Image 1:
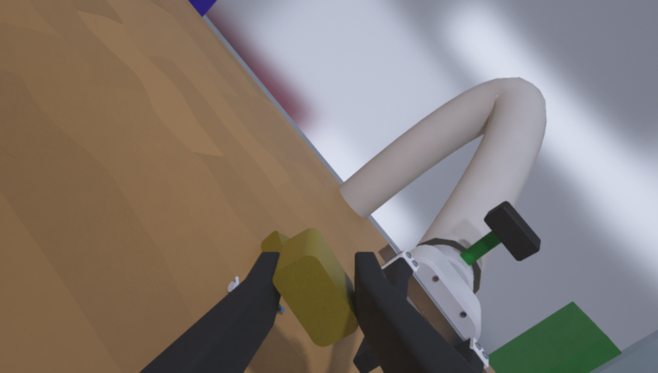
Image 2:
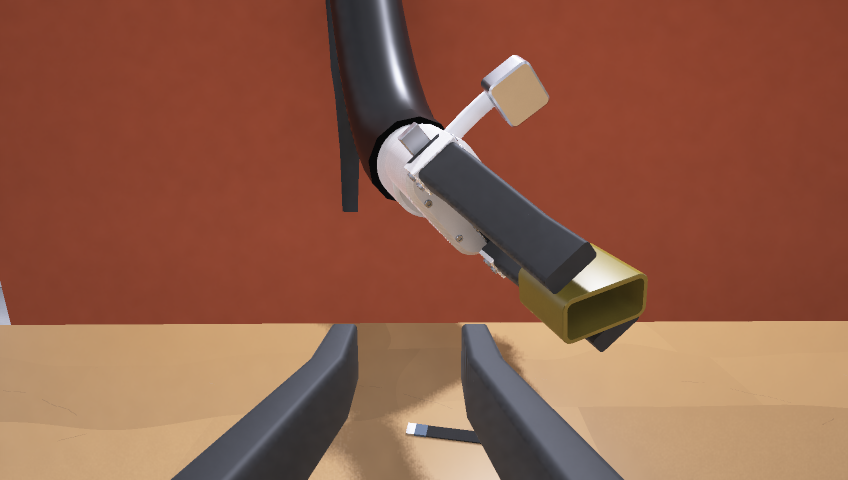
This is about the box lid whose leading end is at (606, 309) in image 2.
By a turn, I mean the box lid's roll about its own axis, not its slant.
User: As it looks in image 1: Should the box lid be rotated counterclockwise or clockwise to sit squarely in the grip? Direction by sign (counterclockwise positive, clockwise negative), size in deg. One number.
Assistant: -31

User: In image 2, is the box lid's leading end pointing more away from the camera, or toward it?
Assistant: toward

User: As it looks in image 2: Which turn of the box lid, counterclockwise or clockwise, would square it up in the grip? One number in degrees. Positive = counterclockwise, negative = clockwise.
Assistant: +31
